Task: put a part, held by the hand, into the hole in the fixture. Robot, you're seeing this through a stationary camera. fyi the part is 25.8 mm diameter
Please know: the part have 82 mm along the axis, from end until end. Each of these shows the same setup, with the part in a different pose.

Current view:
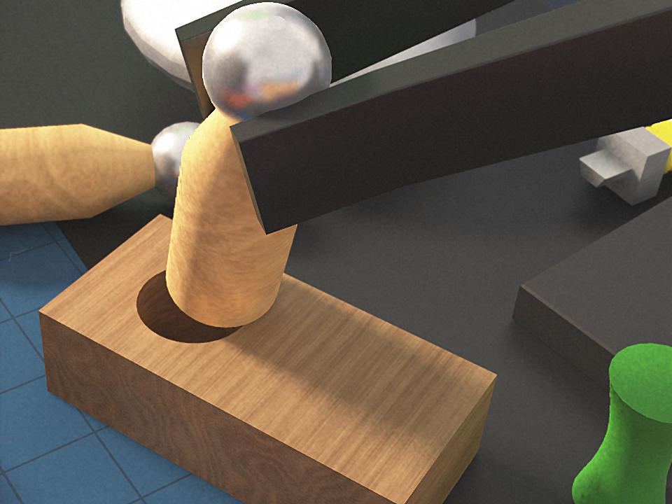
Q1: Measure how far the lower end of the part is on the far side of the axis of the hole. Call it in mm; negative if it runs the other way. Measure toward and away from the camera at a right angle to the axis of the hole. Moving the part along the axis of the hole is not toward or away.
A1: +3.9
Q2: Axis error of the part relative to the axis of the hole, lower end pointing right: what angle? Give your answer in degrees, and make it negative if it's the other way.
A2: -5
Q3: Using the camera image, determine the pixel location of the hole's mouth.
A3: (194,302)
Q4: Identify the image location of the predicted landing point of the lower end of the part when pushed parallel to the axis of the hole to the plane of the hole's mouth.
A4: (222,291)

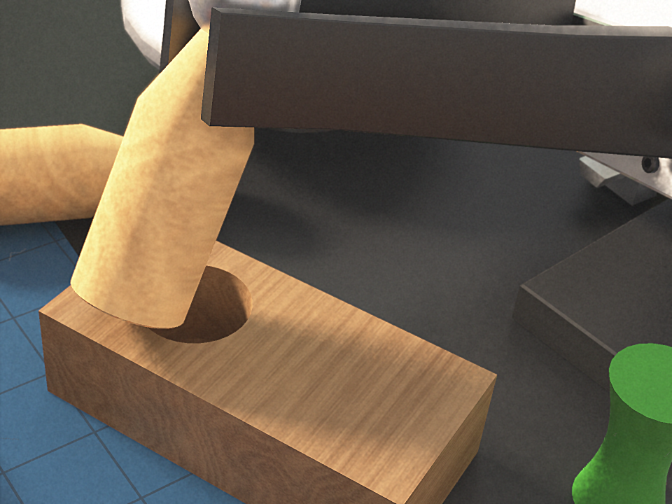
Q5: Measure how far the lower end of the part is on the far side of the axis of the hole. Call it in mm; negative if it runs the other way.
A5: -6.4
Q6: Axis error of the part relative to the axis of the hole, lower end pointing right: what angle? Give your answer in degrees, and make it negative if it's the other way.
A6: -21
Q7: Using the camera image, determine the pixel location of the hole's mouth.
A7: (194,302)
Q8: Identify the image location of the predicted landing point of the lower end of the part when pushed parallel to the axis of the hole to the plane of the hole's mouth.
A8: (128,324)

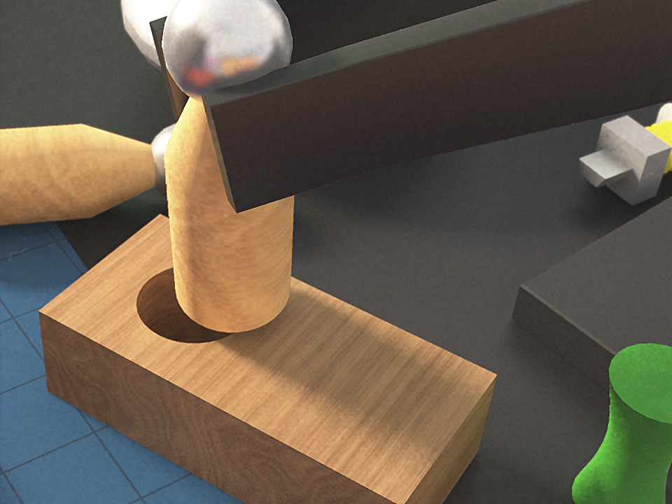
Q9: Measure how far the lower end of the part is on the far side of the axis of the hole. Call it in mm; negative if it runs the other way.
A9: +0.3
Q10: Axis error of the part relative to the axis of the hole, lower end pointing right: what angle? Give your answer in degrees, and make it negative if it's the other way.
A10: +2
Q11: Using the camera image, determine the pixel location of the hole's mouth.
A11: (194,302)
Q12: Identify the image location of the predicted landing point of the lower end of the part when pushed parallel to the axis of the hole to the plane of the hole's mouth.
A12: (232,302)

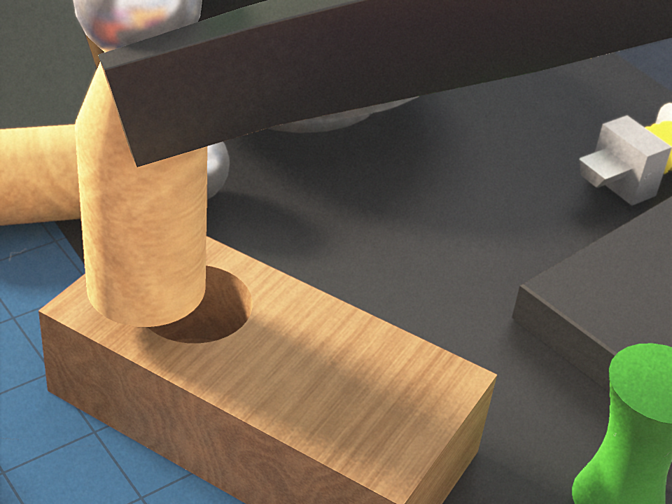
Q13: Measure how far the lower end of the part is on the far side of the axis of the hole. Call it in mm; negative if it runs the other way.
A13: -2.6
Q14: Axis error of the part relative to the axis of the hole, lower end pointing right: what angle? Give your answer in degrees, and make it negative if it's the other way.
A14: 0
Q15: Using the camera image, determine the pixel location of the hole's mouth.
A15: (194,302)
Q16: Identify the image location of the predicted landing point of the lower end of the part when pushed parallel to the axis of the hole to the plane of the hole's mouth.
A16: (147,311)

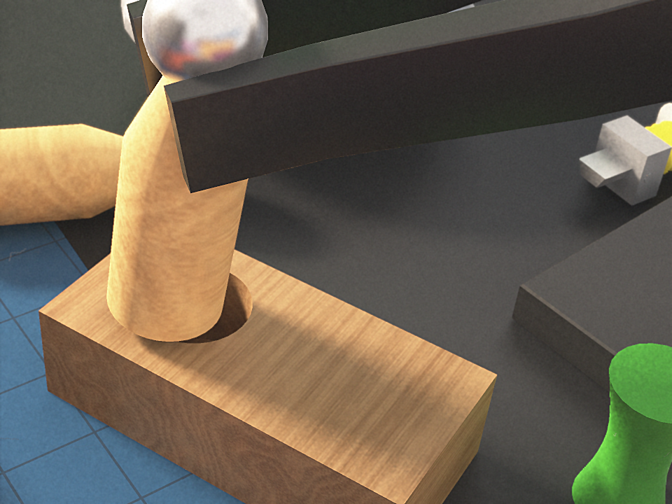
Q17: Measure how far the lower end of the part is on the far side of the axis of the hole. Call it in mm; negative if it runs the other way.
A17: -2.1
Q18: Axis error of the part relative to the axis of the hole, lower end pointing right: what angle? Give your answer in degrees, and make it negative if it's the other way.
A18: -7
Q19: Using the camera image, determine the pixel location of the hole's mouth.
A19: (194,302)
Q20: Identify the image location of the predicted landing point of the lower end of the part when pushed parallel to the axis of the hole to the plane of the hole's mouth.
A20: (165,309)

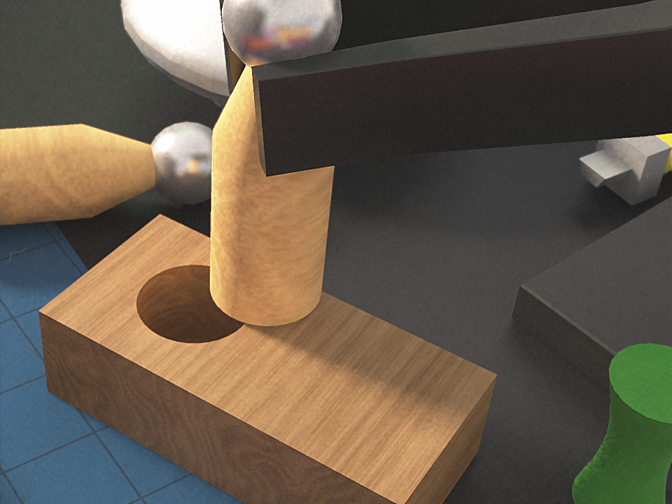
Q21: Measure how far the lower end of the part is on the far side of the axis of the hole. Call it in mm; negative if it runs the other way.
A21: +5.2
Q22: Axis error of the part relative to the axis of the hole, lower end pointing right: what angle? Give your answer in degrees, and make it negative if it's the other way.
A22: 0
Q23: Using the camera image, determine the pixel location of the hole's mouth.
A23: (194,302)
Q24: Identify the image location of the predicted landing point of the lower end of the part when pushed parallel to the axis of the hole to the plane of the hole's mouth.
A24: (265,289)

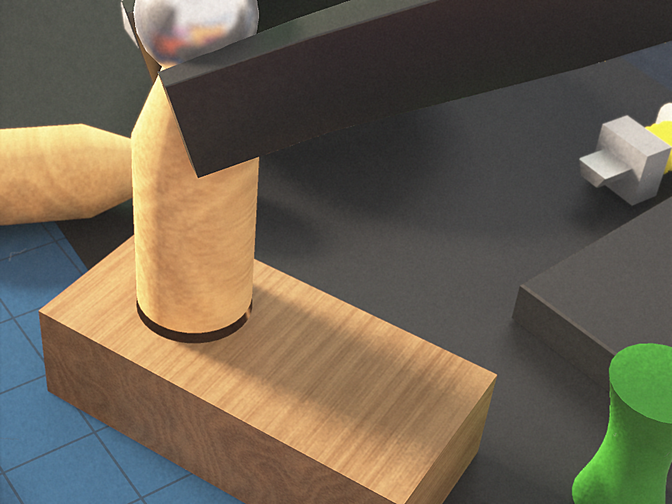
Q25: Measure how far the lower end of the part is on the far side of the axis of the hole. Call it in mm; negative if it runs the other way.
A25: 0.0
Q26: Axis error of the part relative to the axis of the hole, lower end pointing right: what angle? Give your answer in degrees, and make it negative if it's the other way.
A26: 0
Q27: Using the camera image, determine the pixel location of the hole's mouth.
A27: (194,302)
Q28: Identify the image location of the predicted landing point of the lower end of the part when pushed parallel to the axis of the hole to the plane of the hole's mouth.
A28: (194,302)

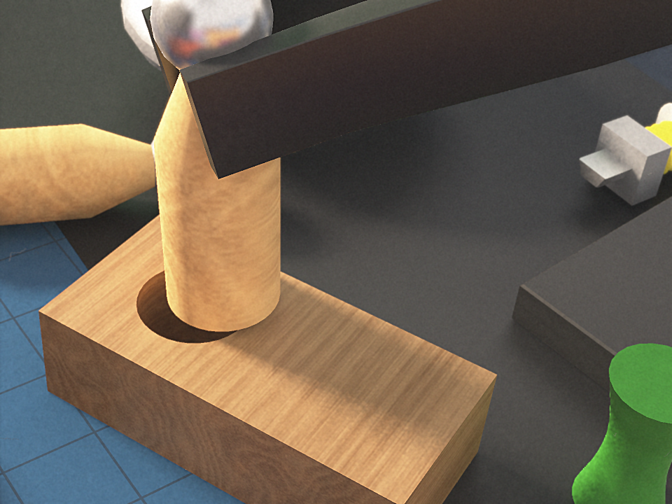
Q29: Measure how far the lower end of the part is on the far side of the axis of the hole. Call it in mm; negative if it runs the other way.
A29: +2.3
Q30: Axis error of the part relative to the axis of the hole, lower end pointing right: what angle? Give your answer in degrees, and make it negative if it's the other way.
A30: +3
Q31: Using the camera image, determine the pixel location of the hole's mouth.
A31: (194,302)
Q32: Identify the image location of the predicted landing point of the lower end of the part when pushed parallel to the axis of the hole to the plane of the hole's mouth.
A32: (223,296)
